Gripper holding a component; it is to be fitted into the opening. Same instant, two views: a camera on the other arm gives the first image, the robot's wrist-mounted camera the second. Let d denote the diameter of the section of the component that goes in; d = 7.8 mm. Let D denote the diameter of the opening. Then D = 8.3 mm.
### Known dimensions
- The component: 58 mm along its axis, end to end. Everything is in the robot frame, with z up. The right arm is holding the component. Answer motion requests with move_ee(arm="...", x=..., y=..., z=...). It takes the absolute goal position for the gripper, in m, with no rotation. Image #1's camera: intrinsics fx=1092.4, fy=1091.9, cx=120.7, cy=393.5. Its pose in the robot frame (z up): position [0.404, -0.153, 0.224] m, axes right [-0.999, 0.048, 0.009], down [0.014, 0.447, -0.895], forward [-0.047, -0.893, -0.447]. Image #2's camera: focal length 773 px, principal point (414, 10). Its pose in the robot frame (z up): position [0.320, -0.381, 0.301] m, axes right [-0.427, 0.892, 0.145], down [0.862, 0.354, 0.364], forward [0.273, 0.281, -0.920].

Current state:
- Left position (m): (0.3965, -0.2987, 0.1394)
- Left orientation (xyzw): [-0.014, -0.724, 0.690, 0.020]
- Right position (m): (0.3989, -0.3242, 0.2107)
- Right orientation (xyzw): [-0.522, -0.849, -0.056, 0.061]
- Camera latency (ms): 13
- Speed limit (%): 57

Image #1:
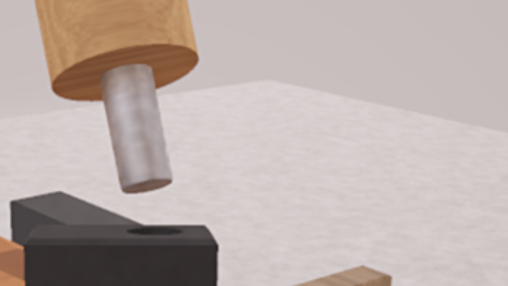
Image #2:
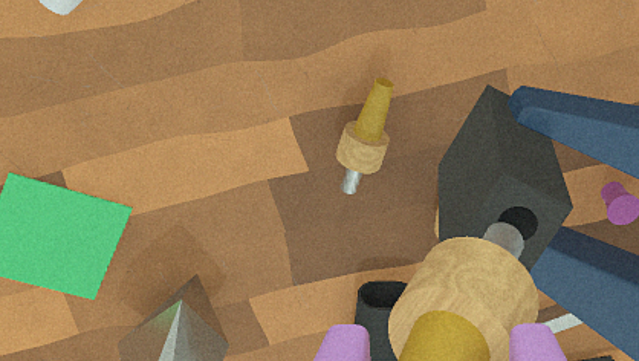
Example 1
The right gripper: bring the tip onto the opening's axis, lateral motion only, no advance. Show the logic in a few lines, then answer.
Now at (0.3989, -0.3242, 0.2107)
Move by (-0.0009, 0.0030, 0.0006)
x: 0.3989 - 0.0009 = 0.3980
y: -0.3242 + 0.0030 = -0.3212
z: 0.2107 + 0.0006 = 0.2113
So: move_ee(arm="right", x=0.3980, y=-0.3212, z=0.2113)
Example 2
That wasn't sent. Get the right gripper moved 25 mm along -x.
move_ee(arm="right", x=0.3739, y=-0.3242, z=0.2107)
